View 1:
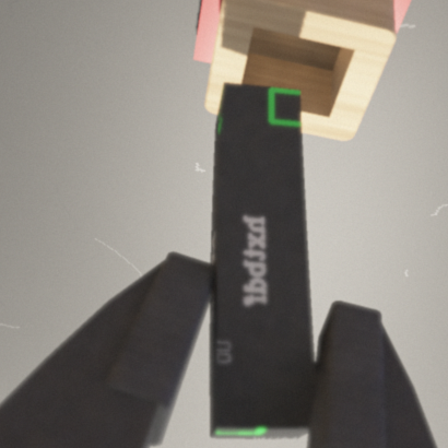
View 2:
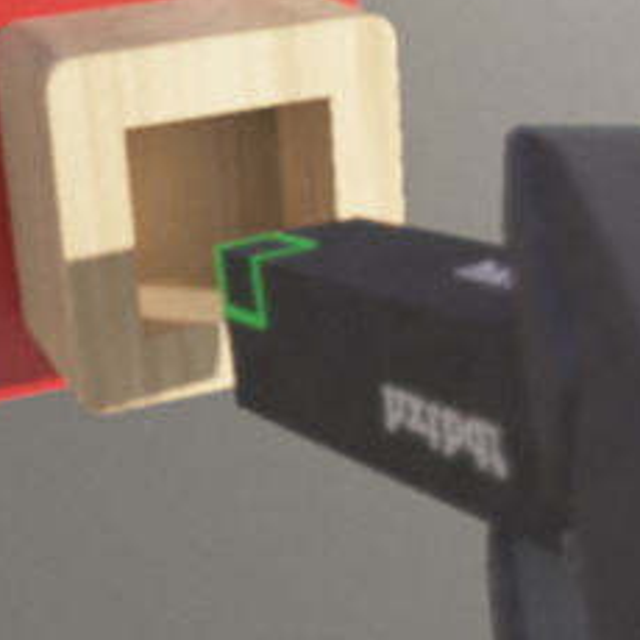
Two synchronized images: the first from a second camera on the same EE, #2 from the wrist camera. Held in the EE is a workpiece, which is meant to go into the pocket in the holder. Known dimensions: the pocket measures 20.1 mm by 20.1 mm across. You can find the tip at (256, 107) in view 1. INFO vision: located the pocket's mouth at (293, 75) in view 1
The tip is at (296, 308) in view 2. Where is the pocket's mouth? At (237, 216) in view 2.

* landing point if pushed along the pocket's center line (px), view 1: (262, 74)
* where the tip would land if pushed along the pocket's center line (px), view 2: (258, 277)
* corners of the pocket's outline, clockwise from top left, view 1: (253, 26), (355, 49), (329, 117), (237, 98)
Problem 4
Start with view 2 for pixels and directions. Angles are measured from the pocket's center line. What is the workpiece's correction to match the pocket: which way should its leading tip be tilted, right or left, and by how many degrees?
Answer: Right, 6 degrees
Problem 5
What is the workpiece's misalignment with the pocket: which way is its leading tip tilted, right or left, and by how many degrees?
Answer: Left, 6 degrees
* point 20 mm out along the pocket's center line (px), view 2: (322, 282)
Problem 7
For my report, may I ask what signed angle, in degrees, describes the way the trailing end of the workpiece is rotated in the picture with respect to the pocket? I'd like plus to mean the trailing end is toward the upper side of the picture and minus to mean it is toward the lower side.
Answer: +8°
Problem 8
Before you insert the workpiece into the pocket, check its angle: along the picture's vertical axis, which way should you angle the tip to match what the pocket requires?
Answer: Up
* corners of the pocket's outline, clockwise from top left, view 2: (122, 127), (332, 94), (343, 297), (143, 339)
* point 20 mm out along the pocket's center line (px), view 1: (284, 151)
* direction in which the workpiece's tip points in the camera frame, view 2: [-0.51, -0.15, 0.85]
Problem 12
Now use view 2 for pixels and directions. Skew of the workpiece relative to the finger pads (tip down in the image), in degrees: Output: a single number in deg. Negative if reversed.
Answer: 15
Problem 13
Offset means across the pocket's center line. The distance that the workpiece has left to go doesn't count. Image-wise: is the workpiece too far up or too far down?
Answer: Too far down
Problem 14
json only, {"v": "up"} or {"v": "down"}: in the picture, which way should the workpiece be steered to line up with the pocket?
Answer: {"v": "up"}
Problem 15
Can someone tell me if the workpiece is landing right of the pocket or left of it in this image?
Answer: It's landing right of it.
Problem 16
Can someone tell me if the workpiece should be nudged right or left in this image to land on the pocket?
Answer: It should be nudged left.
